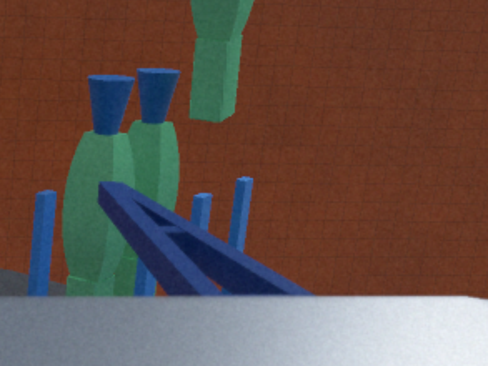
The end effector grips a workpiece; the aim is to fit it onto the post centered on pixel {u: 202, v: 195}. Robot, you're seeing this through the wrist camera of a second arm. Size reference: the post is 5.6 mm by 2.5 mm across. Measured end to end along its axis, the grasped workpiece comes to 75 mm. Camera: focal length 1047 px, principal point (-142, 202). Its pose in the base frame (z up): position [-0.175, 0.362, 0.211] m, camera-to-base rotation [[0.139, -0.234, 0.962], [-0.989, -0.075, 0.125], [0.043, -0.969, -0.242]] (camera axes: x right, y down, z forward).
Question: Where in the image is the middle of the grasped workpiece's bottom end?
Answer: (211, 116)
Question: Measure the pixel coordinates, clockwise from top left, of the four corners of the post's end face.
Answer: (193, 195), (202, 192), (212, 194), (203, 197)
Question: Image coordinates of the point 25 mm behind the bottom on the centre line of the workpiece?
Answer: (220, 22)
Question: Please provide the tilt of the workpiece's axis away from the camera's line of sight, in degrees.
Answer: 76°
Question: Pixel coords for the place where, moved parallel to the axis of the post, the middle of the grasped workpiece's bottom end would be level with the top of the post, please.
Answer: (204, 173)
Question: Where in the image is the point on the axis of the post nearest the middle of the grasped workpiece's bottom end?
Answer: (210, 132)
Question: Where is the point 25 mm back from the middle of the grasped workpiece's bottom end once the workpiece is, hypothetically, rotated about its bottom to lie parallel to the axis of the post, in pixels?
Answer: (223, 21)
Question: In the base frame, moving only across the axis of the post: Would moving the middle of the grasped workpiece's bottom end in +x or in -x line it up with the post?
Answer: -x
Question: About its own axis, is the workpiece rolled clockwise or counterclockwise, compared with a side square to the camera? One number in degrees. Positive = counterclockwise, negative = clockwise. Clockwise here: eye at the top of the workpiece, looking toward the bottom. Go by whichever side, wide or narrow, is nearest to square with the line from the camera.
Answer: -18
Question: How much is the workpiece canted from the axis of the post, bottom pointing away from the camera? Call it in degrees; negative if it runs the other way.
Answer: 6
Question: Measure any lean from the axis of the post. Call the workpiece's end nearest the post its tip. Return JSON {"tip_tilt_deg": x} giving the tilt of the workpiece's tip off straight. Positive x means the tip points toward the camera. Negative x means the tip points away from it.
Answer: {"tip_tilt_deg": -6}
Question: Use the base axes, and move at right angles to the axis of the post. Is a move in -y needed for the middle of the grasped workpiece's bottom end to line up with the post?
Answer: no
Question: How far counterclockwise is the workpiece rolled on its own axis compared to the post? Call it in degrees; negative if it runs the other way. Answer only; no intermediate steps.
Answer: 3
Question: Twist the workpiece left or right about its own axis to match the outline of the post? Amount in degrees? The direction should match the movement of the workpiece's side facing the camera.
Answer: left, 3°
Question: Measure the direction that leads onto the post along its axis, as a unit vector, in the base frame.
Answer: [0.00, 0.00, -1.00]
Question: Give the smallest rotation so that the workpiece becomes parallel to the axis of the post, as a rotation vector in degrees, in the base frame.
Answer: [3, 6, 0]
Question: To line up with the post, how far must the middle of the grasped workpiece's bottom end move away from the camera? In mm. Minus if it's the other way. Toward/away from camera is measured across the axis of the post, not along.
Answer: -28
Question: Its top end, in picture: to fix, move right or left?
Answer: right
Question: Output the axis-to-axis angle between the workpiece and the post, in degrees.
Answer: 7°
